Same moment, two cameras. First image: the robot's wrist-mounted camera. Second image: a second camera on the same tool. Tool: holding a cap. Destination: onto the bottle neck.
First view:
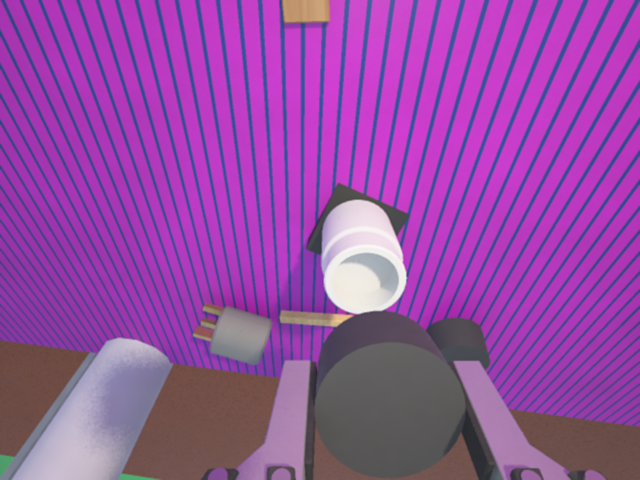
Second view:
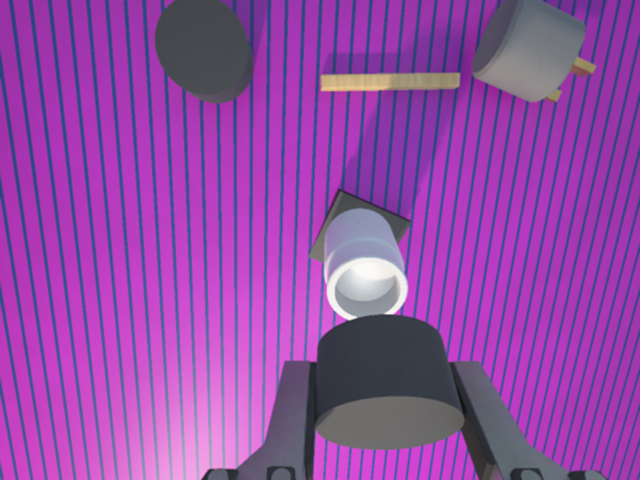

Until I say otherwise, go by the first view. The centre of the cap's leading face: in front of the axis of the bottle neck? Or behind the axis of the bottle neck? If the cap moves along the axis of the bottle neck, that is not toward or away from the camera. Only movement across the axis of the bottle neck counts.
behind
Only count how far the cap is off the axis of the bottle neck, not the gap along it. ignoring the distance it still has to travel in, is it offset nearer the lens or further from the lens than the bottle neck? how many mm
further from the lens, 7.1 mm
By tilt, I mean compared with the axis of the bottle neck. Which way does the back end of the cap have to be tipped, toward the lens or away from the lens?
Away from the lens
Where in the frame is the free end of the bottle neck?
(365, 282)
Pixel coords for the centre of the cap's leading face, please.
(377, 367)
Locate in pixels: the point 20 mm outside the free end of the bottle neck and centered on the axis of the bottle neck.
(369, 307)
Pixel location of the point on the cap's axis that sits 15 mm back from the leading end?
(384, 391)
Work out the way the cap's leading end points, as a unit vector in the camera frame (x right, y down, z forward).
[0.02, -0.17, 0.98]
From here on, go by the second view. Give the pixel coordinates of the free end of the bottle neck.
(367, 291)
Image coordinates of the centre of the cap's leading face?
(379, 349)
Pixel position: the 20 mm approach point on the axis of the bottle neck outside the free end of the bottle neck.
(371, 317)
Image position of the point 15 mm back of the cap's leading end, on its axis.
(384, 391)
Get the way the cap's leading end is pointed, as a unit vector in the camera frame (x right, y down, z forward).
[0.00, -0.69, 0.72]
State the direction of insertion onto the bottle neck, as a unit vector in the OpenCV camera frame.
[0.01, -0.45, 0.89]
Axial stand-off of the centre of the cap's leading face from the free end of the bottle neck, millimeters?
47.1 mm
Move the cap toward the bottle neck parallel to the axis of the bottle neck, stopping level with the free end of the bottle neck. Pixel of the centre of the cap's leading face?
(366, 279)
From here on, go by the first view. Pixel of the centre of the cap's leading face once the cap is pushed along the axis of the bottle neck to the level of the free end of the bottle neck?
(366, 294)
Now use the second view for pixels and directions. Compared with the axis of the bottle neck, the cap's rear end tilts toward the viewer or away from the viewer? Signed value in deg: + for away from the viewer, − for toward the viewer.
17
